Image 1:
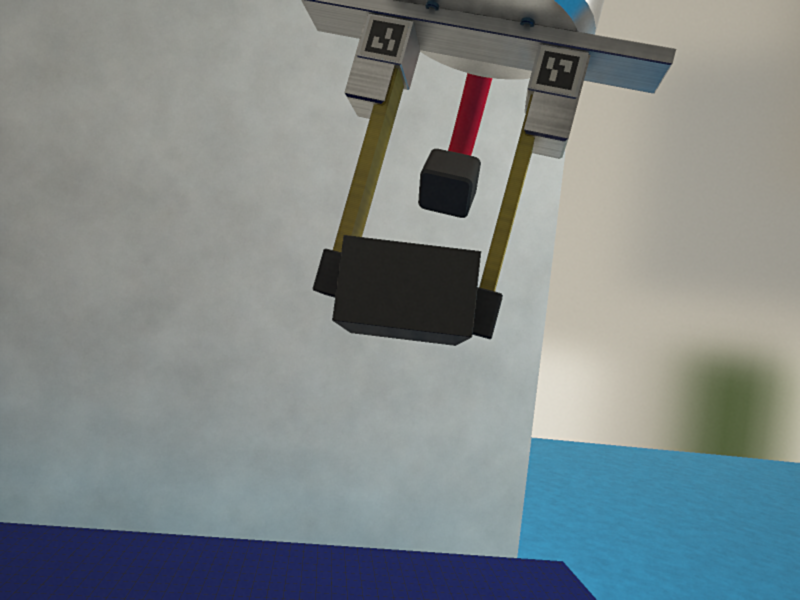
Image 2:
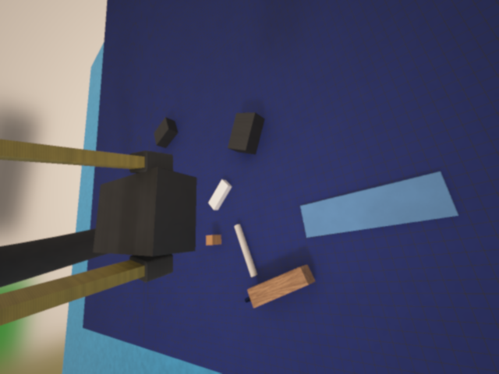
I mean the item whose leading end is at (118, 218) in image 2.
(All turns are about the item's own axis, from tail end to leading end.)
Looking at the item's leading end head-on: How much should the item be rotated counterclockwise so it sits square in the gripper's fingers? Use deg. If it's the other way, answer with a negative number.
-8.9
